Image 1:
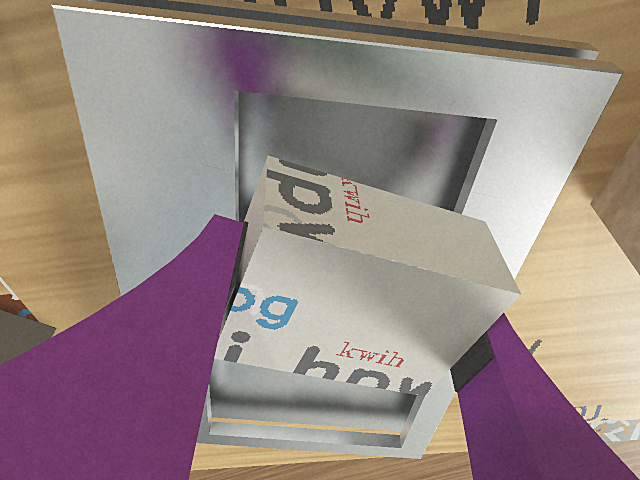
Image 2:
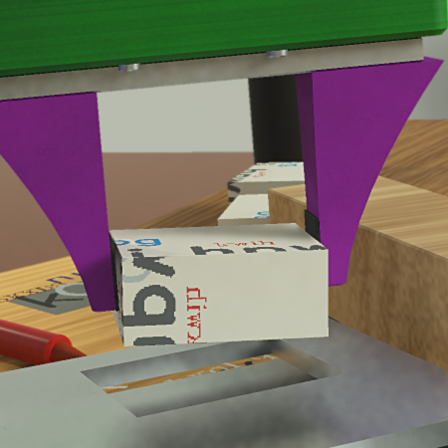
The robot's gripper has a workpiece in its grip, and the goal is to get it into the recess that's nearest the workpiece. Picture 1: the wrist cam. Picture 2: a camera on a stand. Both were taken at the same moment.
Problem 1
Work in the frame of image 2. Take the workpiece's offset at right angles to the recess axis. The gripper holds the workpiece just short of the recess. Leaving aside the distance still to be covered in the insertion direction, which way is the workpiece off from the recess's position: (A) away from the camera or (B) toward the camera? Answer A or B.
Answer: B

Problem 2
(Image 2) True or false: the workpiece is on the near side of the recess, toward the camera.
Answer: True

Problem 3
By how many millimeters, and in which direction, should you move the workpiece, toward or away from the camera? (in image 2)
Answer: 6.5 mm away from the camera

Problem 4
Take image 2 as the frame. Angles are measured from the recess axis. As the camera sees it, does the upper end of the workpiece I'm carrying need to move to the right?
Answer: No

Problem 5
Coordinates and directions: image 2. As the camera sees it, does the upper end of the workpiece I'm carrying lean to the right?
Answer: Yes

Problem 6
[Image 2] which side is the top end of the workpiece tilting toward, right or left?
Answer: right

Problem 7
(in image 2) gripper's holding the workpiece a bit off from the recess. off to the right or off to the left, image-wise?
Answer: to the right

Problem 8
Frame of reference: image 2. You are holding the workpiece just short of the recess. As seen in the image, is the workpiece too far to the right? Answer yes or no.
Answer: Yes

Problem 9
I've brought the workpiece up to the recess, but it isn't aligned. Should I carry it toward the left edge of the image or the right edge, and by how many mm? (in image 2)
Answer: The left edge, 2.4 mm
